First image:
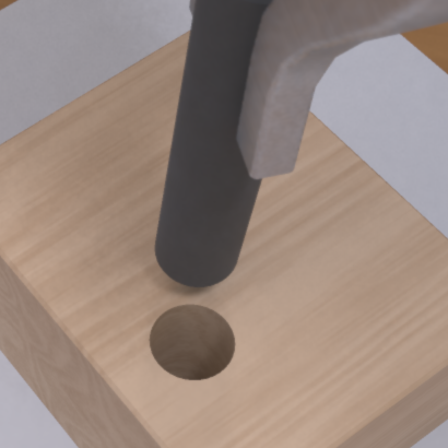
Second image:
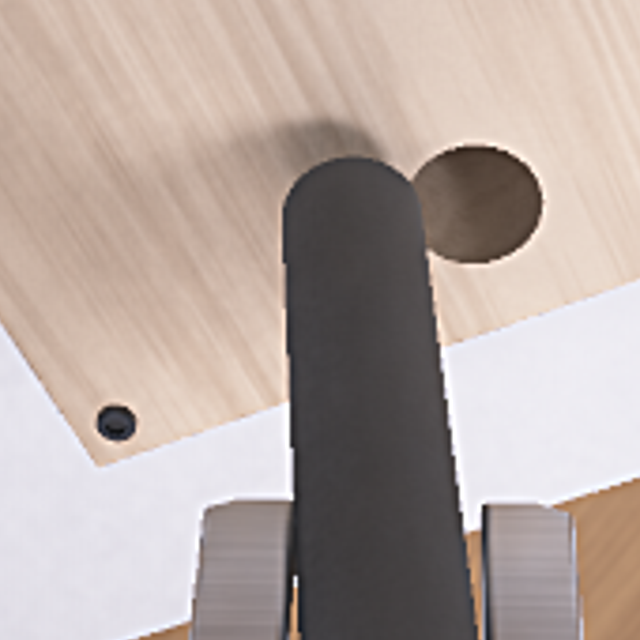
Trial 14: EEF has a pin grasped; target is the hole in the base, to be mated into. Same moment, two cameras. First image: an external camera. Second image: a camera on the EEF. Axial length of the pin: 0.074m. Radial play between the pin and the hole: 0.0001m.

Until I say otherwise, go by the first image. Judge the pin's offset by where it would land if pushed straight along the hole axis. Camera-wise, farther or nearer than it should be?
Farther

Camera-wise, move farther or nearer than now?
Nearer

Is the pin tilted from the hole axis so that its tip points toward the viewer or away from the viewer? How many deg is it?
away, 3.7 deg

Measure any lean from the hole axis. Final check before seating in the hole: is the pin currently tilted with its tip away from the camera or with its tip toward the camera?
It is tilted with its tip 3.7° away from the camera.

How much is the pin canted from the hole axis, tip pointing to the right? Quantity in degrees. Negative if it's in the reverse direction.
-1.8

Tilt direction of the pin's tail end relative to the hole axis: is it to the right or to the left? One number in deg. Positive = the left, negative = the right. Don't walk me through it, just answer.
-1.8
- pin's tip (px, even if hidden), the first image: [195, 253]
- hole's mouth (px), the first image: [192, 341]
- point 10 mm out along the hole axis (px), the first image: [197, 312]
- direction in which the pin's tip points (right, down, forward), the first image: [0.04, 0.45, 0.89]
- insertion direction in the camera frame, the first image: [0.05, 0.51, 0.86]
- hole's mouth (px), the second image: [474, 205]
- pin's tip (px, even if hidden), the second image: [351, 209]
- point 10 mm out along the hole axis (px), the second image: [476, 261]
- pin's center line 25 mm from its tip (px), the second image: [364, 362]
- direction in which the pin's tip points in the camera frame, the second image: [-0.06, -0.67, 0.74]
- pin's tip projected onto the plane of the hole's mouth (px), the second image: [352, 174]
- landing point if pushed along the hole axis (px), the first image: [192, 274]
